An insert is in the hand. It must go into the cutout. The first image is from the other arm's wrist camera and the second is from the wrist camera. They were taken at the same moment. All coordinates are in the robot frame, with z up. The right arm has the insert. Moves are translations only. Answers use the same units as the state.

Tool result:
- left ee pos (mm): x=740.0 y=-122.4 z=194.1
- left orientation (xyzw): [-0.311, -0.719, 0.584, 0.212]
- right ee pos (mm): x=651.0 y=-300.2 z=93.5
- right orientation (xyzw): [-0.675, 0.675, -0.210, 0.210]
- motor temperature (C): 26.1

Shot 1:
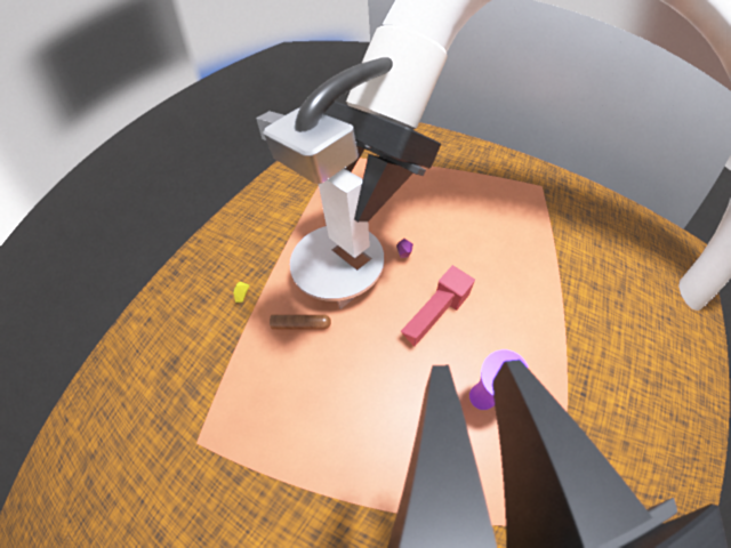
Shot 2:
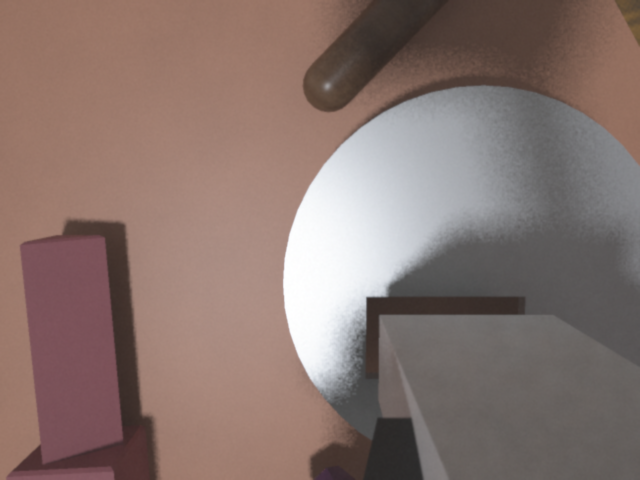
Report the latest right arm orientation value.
[-0.675, 0.675, -0.210, 0.210]

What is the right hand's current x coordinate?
651.0 mm
